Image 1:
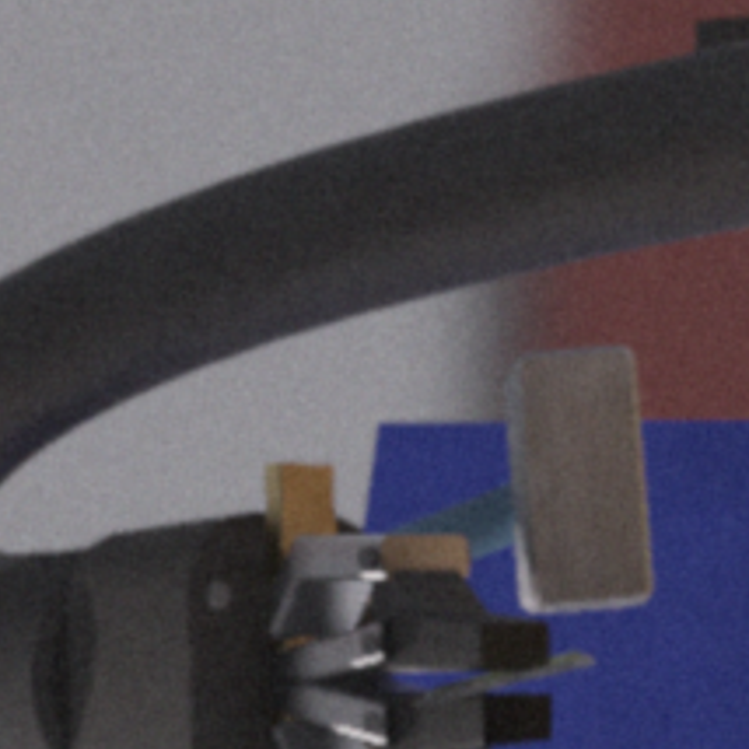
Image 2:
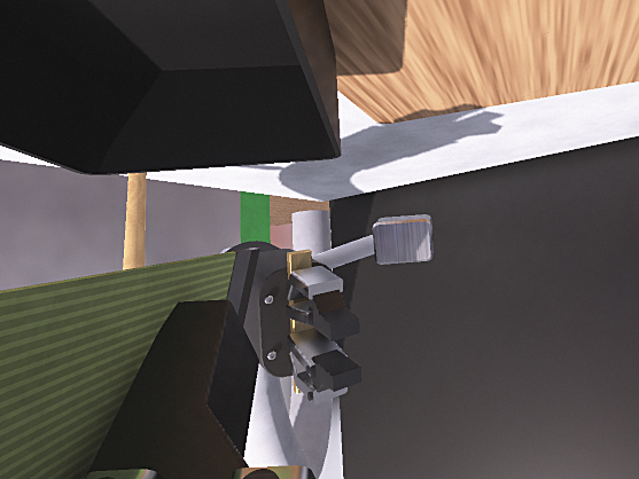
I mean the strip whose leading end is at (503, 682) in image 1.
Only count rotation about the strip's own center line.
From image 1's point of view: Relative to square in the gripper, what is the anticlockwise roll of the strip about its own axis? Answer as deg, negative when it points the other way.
12.6
